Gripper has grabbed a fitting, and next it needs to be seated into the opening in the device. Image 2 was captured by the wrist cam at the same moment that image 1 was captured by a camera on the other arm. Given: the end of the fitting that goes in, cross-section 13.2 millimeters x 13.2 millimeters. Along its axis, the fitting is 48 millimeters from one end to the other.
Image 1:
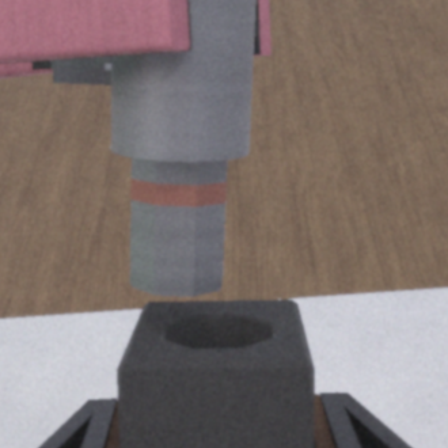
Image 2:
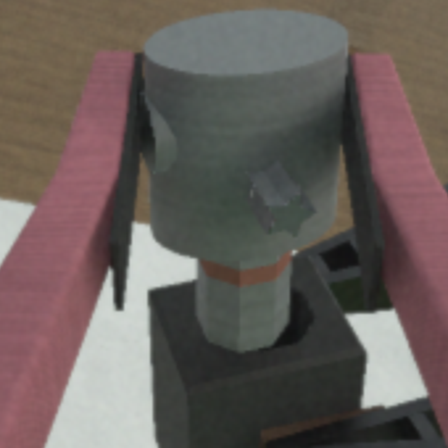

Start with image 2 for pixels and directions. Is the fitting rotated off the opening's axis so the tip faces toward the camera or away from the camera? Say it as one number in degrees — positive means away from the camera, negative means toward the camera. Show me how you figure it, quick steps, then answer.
If it were straight, the fitting would be seen about 46° from end-on
It's seen about 49° from end-on
Its back end leans 49 - 46 = 3° away from the camera, so its tip points toward the camera
Answer: -3
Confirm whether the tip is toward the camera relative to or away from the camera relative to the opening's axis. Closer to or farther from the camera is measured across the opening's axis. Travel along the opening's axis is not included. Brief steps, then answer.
Image 2: tip at (242, 322), opening at (264, 313)
Image 1: tip at (177, 284), opening at (218, 330)
Let g be the gap along the axis, d the offset away from image 2's camera, and s the offset to the right in image 2
s ≈ -3.5 mm
In image 2 it looks -1.6 mm out along the axis: 0.73 g + 0.69 d + 0.01 s = -1.6
In image 1 it looks 6.8 mm out along the axis: 0.95 g - 0.11 d - 0.28 s = 6.8
Solving: g = 5.2 mm, d = -7.8 mm
Answer: Toward
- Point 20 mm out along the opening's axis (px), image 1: (215, 188)
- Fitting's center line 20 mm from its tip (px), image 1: (180, 147)
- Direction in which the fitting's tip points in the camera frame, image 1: [-0.04, 0.98, 0.21]
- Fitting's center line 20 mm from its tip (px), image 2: (244, 217)
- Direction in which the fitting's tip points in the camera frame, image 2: [0.00, 0.86, 0.50]
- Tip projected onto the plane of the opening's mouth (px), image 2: (241, 346)
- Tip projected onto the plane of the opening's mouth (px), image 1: (178, 318)
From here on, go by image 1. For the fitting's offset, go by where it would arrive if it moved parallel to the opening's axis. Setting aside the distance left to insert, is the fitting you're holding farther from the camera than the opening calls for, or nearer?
Farther
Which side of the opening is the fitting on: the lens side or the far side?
the far side
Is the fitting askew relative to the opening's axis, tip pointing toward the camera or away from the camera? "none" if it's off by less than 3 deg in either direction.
none
